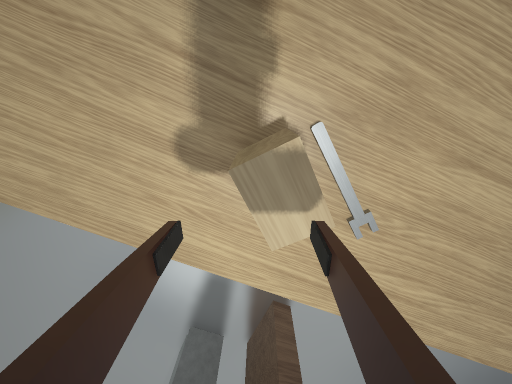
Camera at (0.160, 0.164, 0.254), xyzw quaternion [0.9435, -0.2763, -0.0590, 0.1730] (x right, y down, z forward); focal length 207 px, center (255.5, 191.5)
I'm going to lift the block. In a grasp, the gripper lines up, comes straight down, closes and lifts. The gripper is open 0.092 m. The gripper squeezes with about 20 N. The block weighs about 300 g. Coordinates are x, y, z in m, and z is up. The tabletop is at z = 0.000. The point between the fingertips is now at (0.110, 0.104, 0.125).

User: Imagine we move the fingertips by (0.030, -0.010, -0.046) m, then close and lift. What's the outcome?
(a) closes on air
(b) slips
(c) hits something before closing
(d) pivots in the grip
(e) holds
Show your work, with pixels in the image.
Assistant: Open fingertips: (232, 196) and (334, 195)
Their height above the table: 0.080 m
Way in: clear.
The fingers overlap it by 0.010 m from their tips.
Width at the pads: 0.076 m
Once gripped, the pads press on it about 20° from head-on.
Weight: about 300 g
Center of mass: (279, 183), 0.001 m horizontally from the middle of where it's gripped
The pads can hold that.
Answer: e
